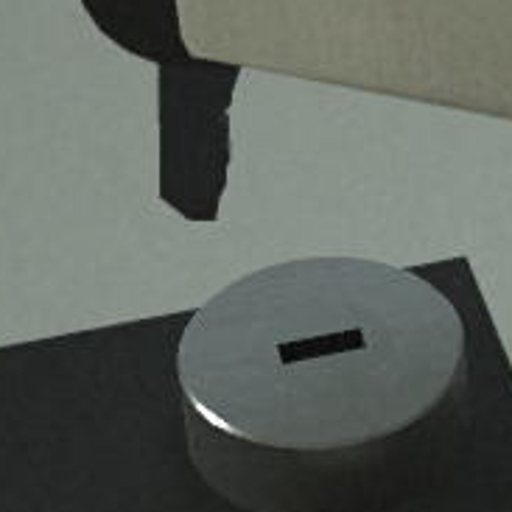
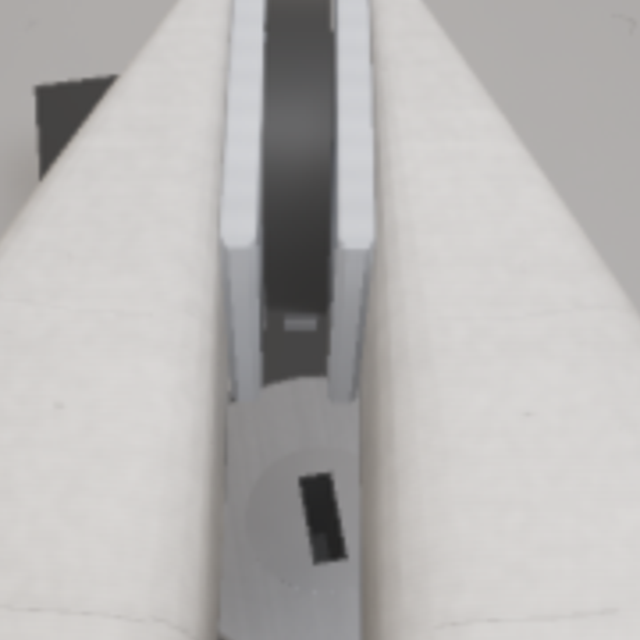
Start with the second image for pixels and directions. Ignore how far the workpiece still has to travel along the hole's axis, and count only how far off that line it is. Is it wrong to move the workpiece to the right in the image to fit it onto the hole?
No
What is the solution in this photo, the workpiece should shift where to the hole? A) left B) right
B
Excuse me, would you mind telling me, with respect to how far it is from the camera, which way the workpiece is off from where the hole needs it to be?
Too far from the camera
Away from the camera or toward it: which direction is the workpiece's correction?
Toward the camera.
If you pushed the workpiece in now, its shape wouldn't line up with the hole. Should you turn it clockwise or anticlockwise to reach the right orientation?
Turn it anticlockwise.
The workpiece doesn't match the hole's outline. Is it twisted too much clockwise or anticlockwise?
clockwise
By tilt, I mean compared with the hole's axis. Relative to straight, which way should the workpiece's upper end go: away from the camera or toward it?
Its upper end should go away from the camera.
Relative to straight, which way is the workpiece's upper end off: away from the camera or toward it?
Its upper end is off toward the camera.
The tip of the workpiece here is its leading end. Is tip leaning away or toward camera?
away
